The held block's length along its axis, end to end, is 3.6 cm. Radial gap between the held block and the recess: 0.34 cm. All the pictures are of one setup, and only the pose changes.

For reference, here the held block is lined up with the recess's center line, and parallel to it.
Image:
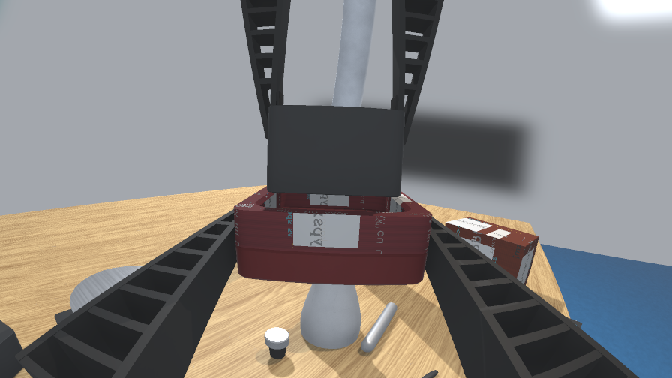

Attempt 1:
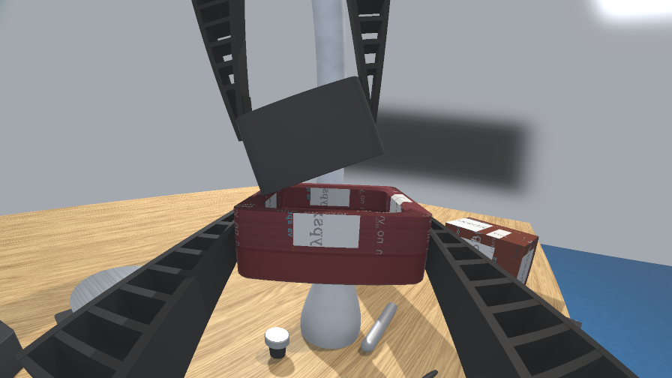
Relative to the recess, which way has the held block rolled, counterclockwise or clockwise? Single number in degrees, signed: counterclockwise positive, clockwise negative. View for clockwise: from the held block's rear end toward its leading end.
4
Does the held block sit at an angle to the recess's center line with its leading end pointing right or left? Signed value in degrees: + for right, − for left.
21
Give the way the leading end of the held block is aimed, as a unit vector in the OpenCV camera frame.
[0.33, 0.93, 0.14]

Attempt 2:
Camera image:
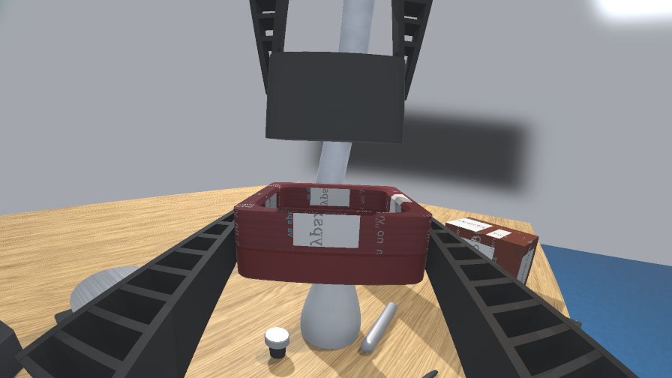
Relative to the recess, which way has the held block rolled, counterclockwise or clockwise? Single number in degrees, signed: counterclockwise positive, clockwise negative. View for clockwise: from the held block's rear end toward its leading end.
0
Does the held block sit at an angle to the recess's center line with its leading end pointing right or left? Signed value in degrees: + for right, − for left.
0
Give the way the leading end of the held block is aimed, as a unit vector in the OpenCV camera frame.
[-0.04, 0.99, 0.16]

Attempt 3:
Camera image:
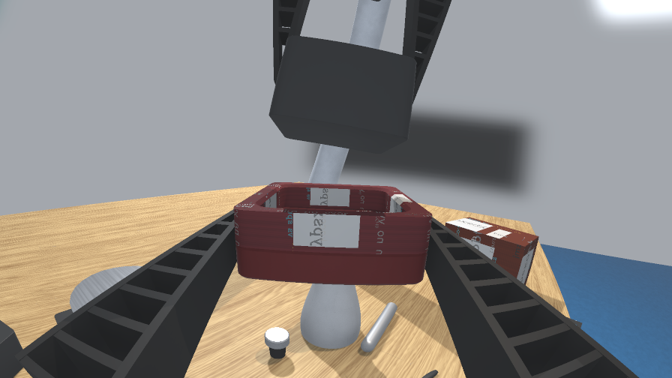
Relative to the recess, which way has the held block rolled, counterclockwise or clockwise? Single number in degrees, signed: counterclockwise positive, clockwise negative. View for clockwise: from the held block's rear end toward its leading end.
2
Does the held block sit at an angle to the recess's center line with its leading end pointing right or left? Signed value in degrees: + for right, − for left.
-7
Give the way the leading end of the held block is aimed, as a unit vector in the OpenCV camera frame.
[-0.17, 0.99, 0.00]

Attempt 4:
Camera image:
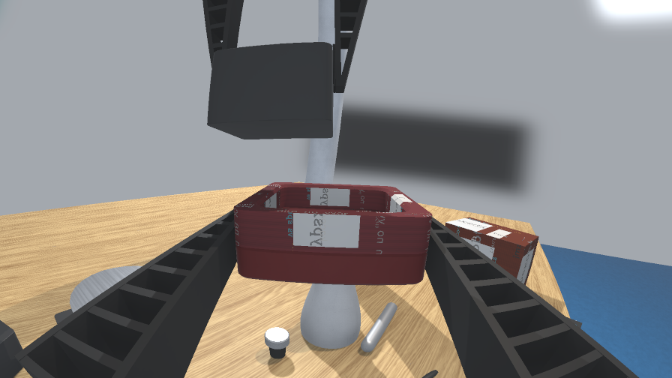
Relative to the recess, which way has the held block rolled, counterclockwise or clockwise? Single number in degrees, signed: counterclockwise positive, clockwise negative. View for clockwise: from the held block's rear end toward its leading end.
0
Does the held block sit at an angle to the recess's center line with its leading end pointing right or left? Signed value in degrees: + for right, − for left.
1
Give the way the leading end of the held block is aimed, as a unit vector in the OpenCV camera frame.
[0.00, 1.00, 0.05]

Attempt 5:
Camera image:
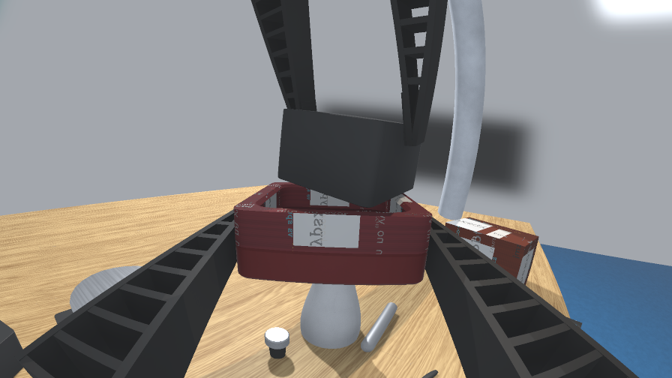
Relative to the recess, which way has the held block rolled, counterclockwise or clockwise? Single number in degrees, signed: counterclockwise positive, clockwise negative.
-35
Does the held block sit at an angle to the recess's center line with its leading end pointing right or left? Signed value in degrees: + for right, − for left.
-5
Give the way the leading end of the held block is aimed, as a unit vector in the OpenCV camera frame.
[-0.12, 0.95, 0.28]

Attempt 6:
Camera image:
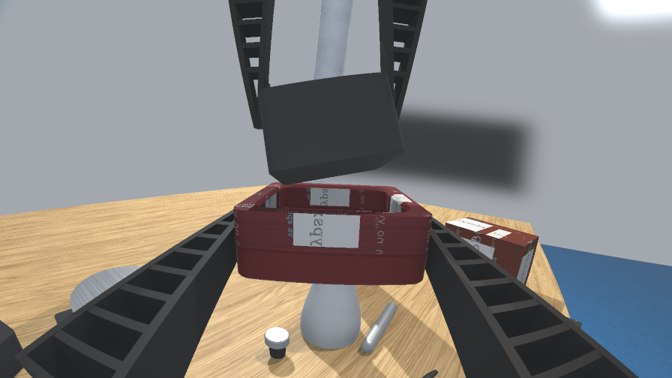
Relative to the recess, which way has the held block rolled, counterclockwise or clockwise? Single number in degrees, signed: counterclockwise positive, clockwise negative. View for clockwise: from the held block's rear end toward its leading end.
5
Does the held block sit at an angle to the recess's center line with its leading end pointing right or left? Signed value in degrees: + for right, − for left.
12
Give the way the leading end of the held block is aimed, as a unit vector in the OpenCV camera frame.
[0.18, 0.98, -0.06]

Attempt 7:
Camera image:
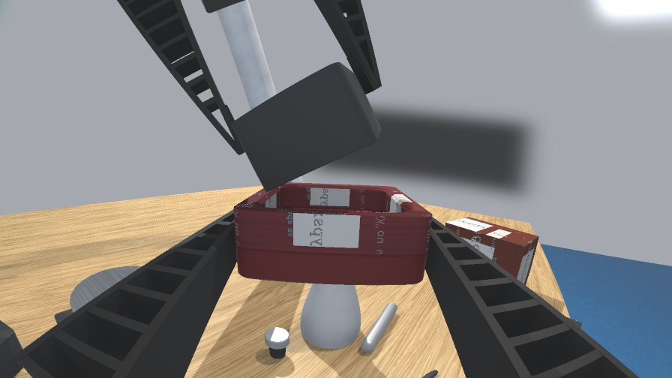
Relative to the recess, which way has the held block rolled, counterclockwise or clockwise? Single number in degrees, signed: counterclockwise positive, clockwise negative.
-13
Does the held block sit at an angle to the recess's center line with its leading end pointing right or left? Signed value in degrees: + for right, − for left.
28
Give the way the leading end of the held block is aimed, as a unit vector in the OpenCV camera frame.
[0.44, 0.88, 0.20]
